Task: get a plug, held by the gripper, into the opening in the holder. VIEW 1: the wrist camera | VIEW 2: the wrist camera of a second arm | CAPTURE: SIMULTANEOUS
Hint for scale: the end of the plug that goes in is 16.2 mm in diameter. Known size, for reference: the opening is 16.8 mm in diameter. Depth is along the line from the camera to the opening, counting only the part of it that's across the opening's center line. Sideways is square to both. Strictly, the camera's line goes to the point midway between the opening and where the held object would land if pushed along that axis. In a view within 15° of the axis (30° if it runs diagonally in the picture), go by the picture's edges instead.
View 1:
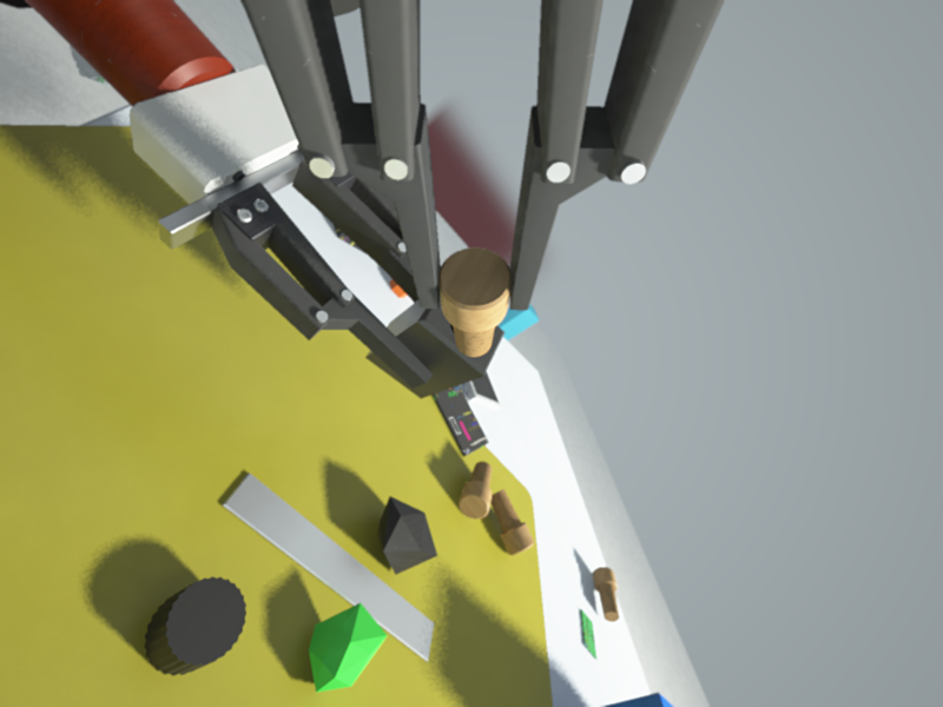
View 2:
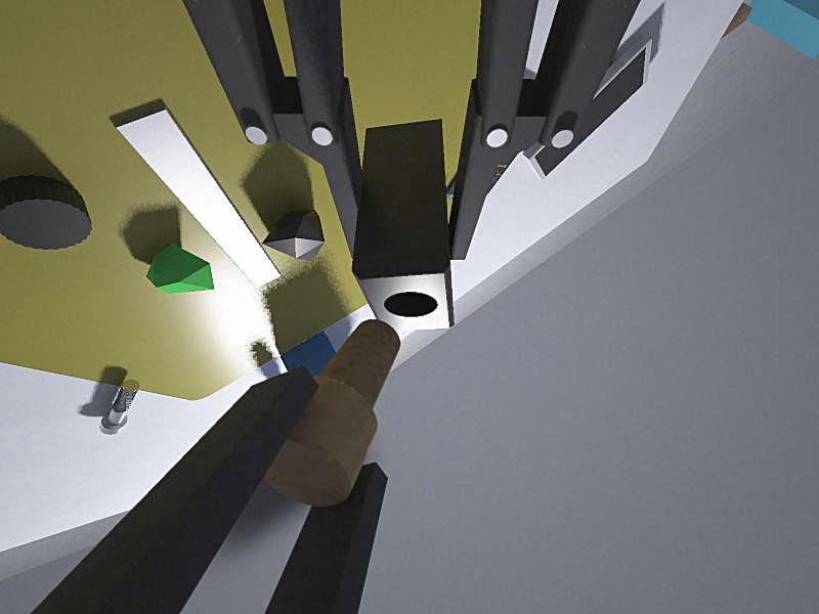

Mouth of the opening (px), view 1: (465, 324)
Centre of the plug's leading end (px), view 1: (473, 340)
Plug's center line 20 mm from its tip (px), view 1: (474, 317)
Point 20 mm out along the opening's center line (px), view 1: (493, 308)
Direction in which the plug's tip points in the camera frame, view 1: [0.00, 0.38, 0.92]
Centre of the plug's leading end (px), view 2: (377, 339)
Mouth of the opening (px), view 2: (410, 305)
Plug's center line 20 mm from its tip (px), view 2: (351, 383)
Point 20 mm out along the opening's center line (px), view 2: (410, 367)
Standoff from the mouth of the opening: 9.7 mm
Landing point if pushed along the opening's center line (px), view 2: (379, 311)
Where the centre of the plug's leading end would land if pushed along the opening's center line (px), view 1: (460, 346)
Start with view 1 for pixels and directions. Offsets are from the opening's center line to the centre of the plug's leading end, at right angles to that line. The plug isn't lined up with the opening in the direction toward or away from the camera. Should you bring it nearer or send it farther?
Farther
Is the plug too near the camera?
Yes
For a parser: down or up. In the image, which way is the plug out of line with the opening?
down
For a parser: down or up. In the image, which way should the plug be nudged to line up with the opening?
up
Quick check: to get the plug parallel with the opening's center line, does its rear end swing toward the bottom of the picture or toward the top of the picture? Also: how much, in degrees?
23 degrees down
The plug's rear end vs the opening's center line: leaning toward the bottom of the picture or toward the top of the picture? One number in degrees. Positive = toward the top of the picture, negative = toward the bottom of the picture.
+23
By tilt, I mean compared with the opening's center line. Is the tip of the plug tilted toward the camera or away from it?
away
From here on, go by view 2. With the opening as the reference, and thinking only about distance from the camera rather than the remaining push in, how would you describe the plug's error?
Further from the camera than the target
